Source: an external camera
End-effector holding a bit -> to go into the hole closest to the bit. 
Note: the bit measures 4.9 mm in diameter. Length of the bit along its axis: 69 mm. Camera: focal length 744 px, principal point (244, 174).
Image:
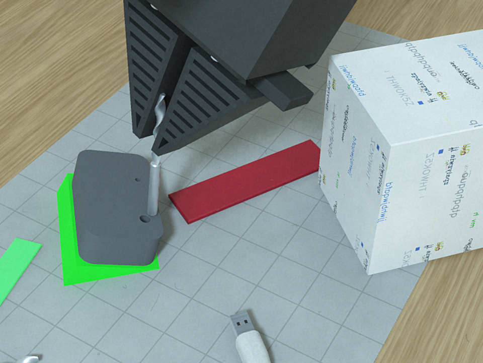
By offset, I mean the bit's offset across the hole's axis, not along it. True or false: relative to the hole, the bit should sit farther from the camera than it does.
False
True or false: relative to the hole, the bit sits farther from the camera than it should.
True
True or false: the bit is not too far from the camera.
False
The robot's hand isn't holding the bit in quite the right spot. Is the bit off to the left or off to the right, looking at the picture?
It's off to the right.
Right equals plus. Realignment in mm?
-2.3 mm
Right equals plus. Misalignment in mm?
2.3 mm
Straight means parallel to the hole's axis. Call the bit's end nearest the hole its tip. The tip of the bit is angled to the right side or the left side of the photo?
It is angled to the right side.
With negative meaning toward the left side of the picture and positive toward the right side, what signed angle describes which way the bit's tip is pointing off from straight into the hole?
+10°
